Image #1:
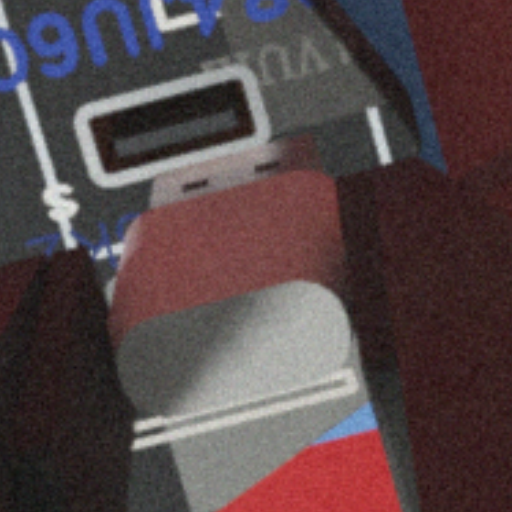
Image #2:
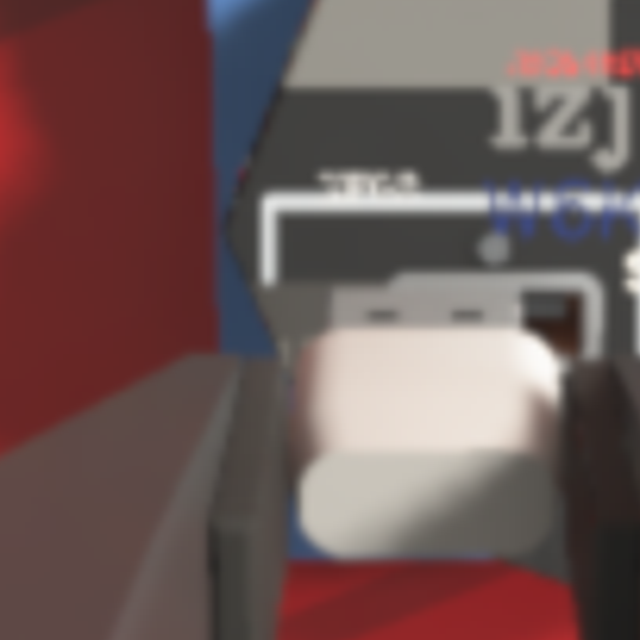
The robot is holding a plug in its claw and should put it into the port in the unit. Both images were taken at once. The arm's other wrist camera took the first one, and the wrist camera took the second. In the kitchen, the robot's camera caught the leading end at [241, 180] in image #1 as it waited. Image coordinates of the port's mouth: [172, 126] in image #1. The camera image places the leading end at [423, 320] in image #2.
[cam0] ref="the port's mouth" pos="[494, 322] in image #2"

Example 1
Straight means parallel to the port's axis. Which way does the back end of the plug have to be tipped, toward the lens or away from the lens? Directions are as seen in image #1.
Away from the lens

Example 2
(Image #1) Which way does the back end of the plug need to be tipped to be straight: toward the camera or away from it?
The back end needs to be tipped away from the camera.

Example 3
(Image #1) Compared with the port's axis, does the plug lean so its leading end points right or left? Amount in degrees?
Right, 1°

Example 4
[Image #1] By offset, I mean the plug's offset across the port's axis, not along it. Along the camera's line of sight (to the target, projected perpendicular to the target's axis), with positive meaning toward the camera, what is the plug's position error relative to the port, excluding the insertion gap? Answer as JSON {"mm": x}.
{"mm": -1.0}
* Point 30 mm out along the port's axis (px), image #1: [158, 278]
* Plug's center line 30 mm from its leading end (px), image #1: [233, 340]
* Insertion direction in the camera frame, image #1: [0.00, -0.22, 0.98]
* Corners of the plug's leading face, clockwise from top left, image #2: [329, 287], [517, 287], [516, 353], [330, 353]
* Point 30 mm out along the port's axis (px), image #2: [506, 465]
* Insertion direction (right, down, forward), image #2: [0.00, -0.28, 0.96]
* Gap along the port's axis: 8.7 mm
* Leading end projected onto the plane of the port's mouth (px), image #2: [423, 285]
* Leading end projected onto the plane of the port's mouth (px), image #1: [240, 141]

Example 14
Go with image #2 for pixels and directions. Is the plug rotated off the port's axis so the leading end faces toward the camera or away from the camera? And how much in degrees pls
Toward, 2°
